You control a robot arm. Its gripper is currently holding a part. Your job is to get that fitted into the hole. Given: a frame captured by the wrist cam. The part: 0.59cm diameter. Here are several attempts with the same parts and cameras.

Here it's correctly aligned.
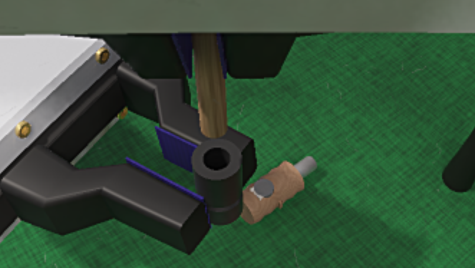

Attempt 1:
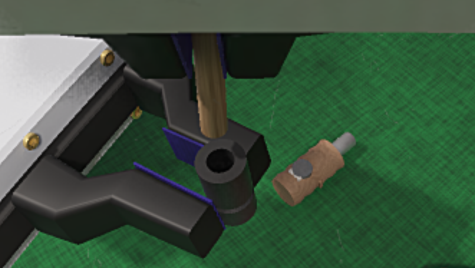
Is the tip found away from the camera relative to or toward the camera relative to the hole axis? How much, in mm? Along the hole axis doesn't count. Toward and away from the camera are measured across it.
3.6 mm away

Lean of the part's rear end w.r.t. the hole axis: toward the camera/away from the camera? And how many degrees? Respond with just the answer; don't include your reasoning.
1° away

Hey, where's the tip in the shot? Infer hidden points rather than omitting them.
(214, 128)

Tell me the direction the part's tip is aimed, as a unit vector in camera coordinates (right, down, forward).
[-0.02, 0.67, 0.74]

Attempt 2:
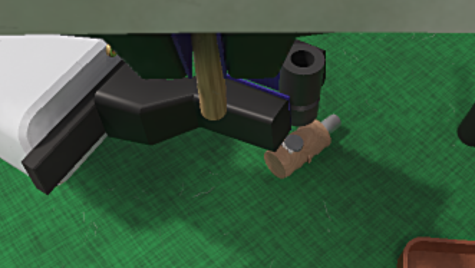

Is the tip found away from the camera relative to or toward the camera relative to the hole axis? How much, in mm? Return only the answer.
27.3 mm toward

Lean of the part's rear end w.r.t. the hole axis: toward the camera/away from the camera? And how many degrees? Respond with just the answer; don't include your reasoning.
12° toward

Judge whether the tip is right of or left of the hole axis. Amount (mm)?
21.6 mm left

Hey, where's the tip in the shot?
(213, 109)

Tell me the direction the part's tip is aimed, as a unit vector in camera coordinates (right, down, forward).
[-0.03, 0.51, 0.86]

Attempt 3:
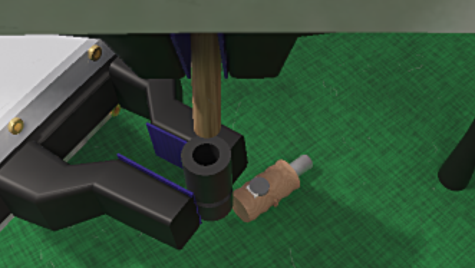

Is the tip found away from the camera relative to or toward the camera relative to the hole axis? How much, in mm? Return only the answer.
1.5 mm toward

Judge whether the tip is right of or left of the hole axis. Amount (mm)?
0.9 mm right

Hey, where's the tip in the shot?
(207, 128)

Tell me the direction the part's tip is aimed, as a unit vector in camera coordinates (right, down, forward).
[-0.07, 0.67, 0.74]

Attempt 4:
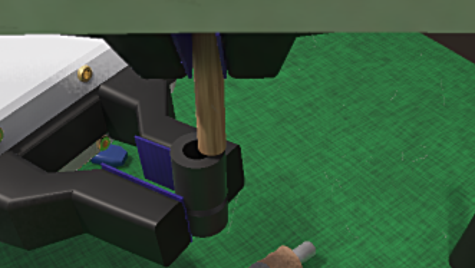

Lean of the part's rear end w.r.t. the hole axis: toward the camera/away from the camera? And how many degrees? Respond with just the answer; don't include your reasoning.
0°

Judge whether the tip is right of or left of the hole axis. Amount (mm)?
3.1 mm right

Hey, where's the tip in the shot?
(212, 147)

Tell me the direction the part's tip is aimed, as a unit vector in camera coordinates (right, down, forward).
[-0.02, 0.82, 0.56]

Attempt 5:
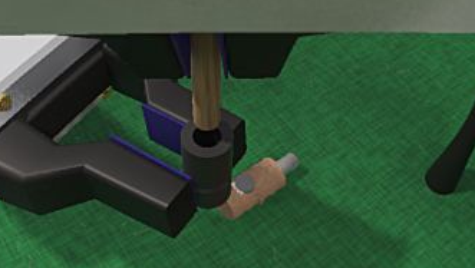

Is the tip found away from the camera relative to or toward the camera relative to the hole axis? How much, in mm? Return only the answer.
2.4 mm away

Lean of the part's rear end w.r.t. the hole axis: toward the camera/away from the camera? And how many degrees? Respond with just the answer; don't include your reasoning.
6° toward

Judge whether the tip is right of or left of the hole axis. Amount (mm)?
0.0 mm

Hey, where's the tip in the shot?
(206, 120)

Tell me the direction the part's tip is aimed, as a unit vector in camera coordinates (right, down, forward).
[-0.07, 0.60, 0.79]

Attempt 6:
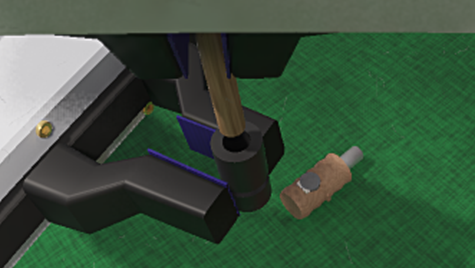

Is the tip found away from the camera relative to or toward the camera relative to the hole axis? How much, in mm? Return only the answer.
0.1 mm away

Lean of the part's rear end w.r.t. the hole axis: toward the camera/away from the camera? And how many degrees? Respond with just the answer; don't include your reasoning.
1° toward

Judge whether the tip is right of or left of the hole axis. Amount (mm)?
0.1 mm left

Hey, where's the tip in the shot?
(232, 127)

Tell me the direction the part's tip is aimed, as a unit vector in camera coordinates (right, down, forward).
[0.10, 0.66, 0.74]
